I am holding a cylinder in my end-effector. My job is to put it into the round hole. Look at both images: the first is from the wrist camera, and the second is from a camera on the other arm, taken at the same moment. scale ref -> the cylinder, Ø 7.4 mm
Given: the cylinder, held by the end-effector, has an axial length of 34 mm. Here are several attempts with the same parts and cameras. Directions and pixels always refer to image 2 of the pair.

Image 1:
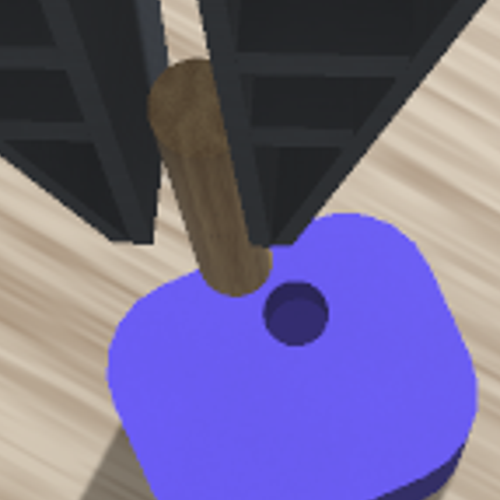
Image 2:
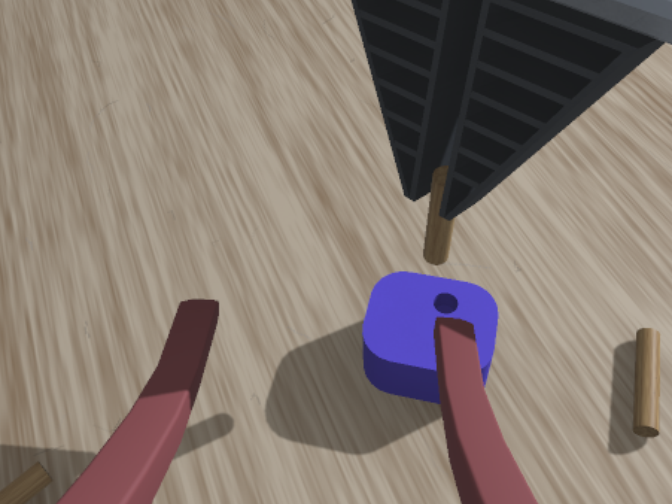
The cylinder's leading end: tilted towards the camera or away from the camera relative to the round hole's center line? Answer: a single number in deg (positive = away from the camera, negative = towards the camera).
+1
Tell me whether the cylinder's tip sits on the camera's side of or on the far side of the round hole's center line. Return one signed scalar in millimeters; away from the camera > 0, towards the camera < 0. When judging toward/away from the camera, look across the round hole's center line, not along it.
+1
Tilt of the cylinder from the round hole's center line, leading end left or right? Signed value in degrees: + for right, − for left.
-1
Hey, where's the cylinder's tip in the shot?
(435, 254)
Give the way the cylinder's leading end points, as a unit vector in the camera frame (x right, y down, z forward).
[0.00, 0.64, 0.76]
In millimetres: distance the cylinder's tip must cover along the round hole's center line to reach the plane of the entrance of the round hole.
24 mm

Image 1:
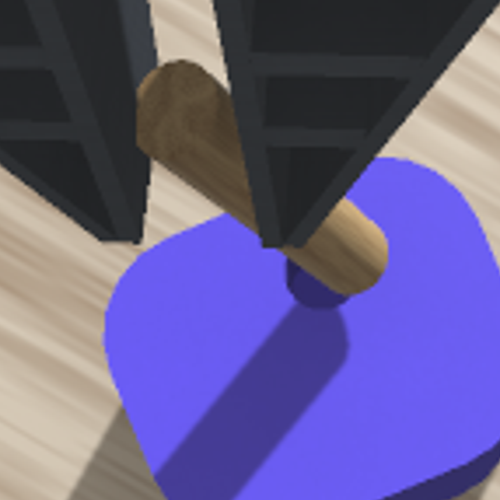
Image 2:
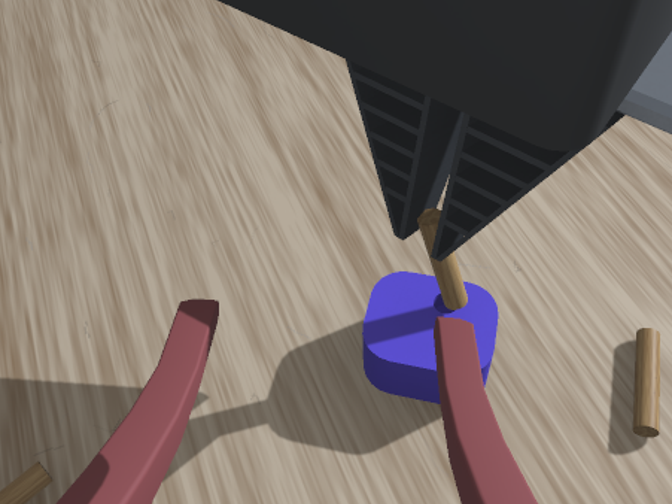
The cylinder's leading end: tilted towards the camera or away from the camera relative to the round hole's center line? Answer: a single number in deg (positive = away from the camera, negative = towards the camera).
-9
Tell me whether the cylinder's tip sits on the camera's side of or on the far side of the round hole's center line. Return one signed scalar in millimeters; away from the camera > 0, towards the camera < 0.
-1
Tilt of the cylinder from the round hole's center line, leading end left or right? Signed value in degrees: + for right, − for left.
+18
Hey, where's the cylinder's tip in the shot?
(456, 300)
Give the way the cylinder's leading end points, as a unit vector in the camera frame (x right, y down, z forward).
[0.29, 0.77, 0.56]
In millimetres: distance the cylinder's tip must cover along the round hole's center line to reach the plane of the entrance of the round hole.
4 mm

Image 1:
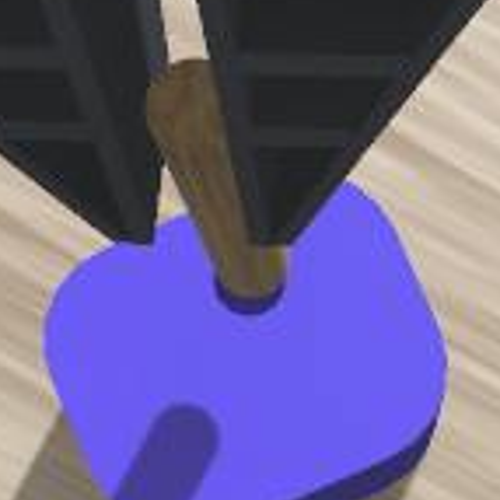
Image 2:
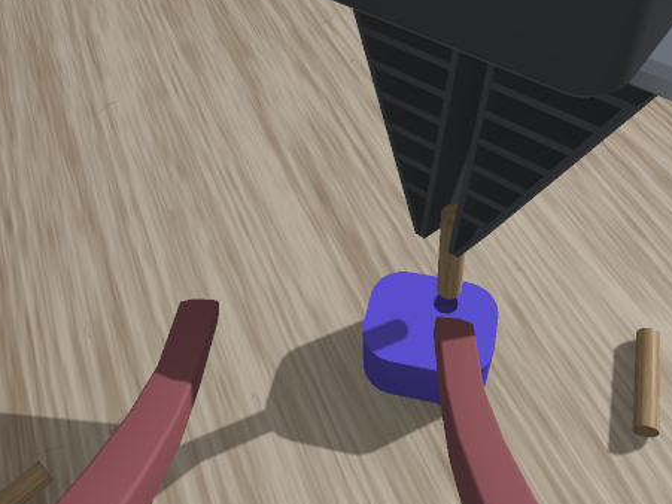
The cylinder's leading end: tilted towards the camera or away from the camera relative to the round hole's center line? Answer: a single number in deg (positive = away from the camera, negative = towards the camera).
-1
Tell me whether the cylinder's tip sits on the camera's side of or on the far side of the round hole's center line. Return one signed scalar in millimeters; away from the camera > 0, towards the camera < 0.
-2
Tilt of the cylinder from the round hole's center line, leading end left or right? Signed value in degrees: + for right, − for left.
+2
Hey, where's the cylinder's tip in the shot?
(449, 288)
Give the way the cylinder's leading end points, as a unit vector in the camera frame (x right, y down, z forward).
[0.05, 0.68, 0.73]
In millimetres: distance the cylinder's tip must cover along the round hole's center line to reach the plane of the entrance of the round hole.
11 mm

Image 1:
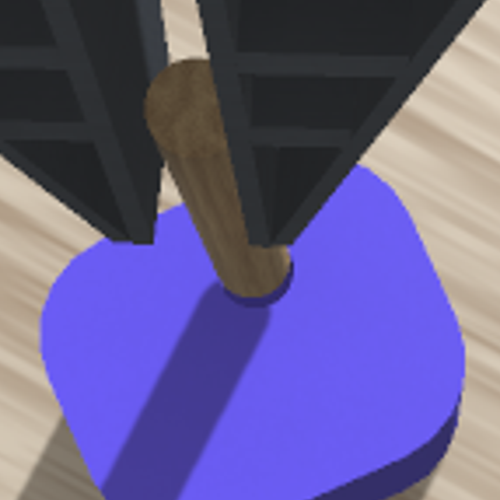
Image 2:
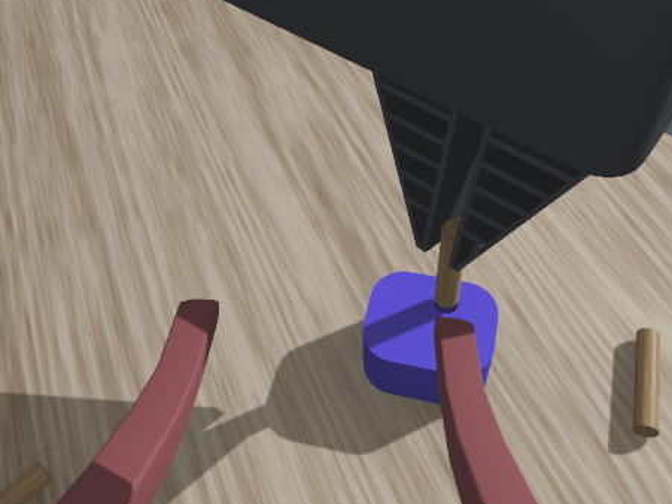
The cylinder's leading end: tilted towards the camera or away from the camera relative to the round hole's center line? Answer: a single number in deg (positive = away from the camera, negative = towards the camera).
0
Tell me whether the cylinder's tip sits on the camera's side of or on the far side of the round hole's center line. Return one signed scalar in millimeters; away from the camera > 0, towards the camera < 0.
0
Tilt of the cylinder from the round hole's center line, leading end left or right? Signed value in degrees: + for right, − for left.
0
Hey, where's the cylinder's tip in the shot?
(446, 297)
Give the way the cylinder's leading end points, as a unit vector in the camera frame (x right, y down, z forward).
[0.02, 0.66, 0.75]
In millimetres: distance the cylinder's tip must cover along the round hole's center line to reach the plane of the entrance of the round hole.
3 mm

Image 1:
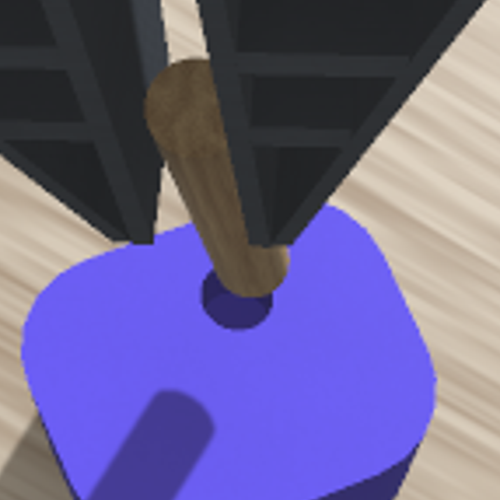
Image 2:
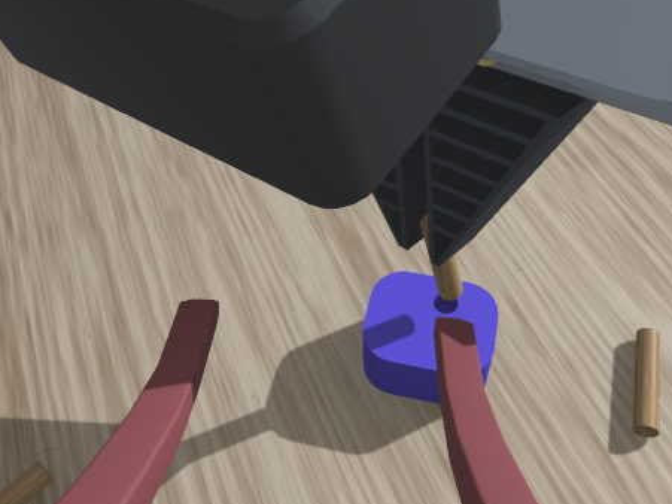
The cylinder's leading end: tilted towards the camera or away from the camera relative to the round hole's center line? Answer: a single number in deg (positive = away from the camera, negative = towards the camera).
+4
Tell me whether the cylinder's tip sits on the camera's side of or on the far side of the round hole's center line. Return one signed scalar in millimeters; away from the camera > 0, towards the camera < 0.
-1
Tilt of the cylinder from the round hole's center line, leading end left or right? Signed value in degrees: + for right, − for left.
+11
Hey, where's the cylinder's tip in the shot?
(450, 289)
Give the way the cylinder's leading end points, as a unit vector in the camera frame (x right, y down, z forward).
[0.22, 0.62, 0.75]
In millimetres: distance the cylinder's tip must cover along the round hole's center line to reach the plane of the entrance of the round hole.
9 mm

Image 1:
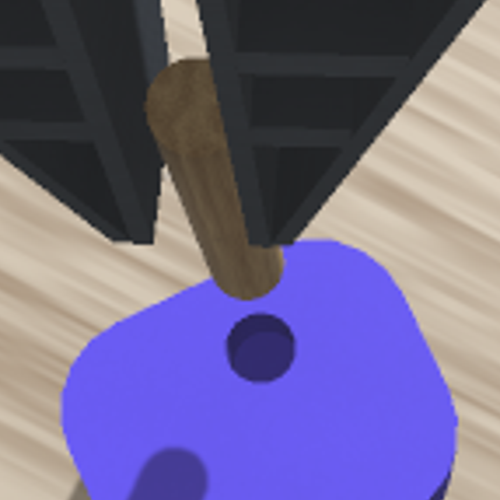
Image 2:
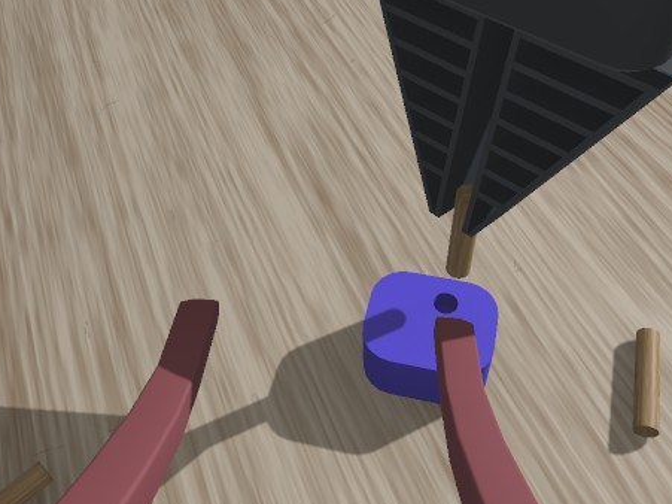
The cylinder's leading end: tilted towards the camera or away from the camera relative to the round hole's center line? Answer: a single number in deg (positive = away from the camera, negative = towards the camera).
0
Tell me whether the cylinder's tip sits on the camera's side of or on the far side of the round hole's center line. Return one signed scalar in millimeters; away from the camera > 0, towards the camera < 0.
+4
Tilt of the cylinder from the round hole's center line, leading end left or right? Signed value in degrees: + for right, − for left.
-1
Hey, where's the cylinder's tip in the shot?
(458, 268)
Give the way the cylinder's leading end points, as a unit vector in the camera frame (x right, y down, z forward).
[0.01, 0.66, 0.75]
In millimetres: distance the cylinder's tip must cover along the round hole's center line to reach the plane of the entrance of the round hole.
14 mm
